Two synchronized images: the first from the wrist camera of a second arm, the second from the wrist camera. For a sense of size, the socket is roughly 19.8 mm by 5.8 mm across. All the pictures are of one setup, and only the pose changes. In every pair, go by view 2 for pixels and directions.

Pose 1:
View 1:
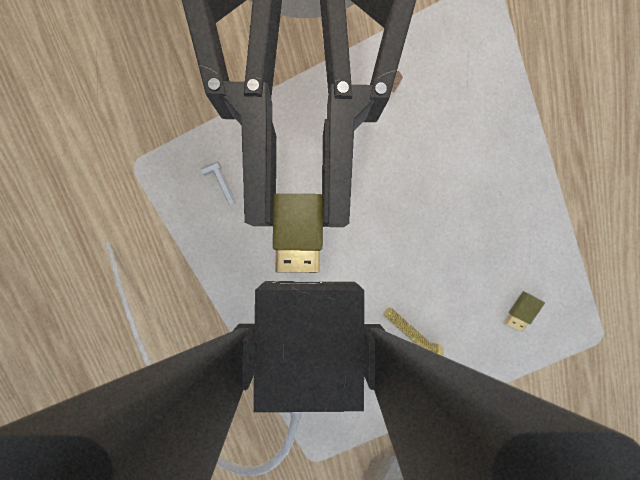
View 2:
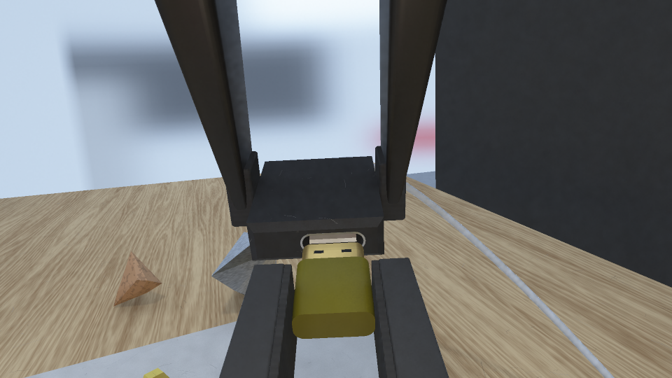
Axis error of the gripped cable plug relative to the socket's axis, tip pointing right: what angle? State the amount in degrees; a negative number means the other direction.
0
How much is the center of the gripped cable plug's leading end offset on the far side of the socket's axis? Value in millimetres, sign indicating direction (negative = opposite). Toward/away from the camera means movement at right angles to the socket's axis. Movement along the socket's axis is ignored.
0.0
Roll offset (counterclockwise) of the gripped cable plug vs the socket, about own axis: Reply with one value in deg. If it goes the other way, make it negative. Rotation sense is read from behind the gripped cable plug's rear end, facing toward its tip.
0
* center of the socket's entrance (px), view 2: [332, 242]
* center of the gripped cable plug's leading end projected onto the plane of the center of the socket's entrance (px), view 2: [332, 242]
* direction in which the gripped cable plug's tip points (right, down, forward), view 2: [-0.01, -0.46, 0.89]

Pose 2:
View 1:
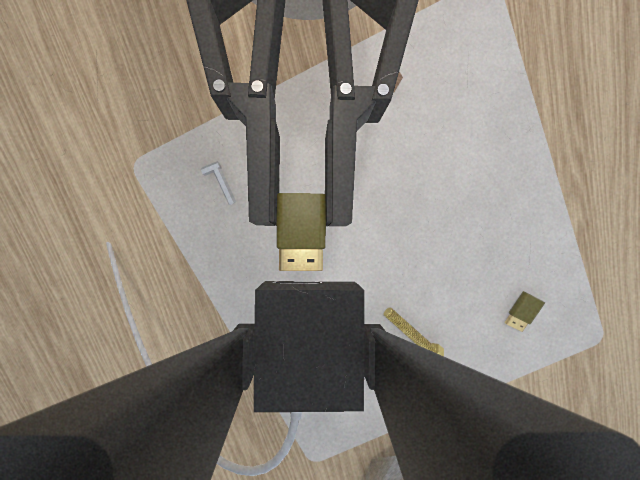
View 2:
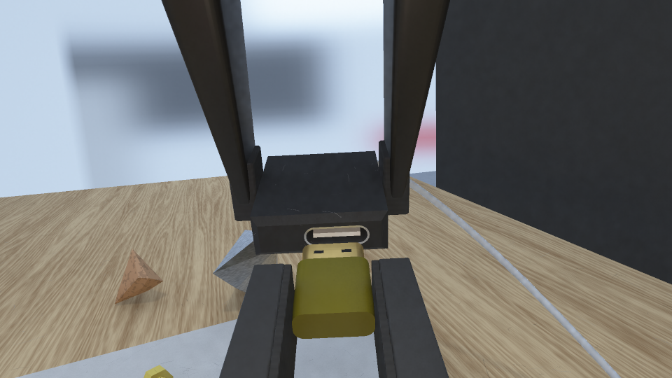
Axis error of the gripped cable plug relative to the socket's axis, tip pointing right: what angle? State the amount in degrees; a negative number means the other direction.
0
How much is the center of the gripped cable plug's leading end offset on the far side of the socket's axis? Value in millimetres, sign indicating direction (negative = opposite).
2.0
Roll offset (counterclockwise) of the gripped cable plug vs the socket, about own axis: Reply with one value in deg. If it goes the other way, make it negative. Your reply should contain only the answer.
0
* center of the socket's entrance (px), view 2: [336, 235]
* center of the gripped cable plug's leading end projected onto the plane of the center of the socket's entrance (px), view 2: [332, 241]
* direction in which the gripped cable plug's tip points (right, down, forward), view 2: [-0.01, -0.46, 0.89]

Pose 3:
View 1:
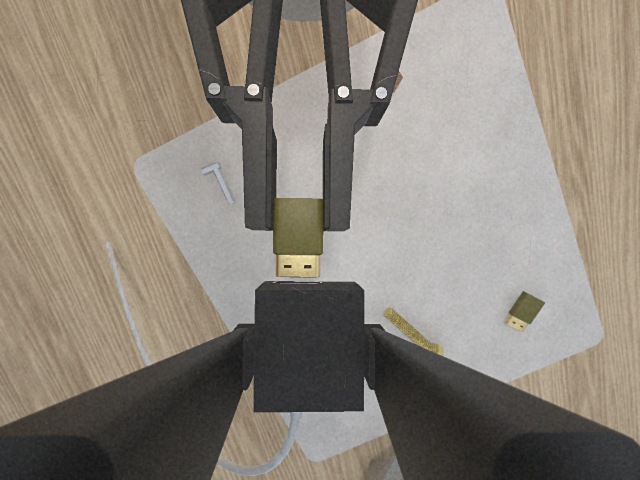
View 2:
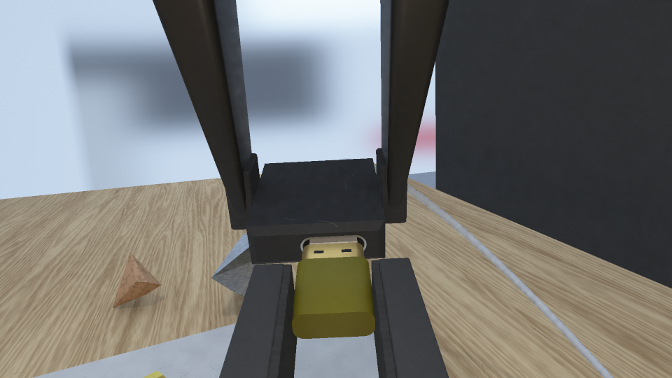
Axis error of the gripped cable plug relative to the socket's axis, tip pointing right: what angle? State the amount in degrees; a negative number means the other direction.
0
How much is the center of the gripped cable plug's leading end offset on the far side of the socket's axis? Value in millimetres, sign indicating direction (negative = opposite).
-0.1
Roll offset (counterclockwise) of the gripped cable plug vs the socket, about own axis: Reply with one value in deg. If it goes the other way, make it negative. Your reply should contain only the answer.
0
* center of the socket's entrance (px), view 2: [333, 245]
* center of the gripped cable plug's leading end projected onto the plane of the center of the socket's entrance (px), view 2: [332, 245]
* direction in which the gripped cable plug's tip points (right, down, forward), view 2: [-0.01, -0.46, 0.89]
